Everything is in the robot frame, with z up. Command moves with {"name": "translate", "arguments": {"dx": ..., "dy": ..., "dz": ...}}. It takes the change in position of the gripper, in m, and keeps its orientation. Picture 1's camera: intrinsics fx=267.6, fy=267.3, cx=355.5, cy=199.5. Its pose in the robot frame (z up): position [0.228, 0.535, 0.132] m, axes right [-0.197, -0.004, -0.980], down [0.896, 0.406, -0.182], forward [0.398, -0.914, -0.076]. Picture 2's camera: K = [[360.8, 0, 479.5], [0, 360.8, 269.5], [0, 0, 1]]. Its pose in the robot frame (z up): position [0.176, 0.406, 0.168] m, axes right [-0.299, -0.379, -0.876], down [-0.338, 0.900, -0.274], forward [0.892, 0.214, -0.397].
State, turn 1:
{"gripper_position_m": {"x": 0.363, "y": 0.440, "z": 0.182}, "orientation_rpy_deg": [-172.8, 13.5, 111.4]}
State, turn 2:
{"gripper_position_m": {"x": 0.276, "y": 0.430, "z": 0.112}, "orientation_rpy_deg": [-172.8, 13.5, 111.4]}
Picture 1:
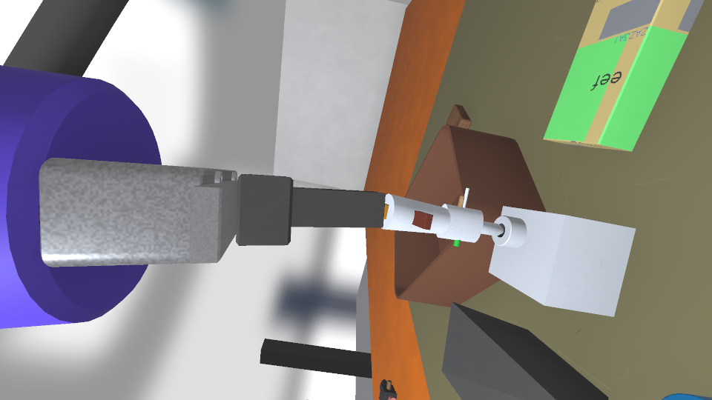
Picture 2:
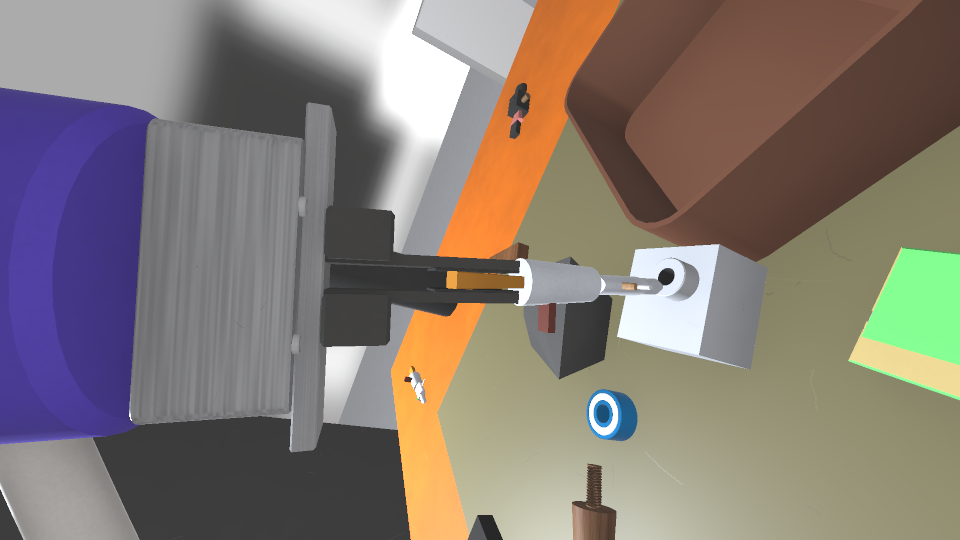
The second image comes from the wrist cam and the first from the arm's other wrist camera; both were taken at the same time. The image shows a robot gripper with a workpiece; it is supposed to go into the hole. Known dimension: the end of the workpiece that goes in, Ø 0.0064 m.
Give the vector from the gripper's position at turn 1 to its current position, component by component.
{"x": -0.087, "y": -0.010, "z": -0.070}

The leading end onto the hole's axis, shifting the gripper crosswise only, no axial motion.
{"name": "translate", "arguments": {"dx": 0.002, "dy": -0.005, "dz": 0.000}}
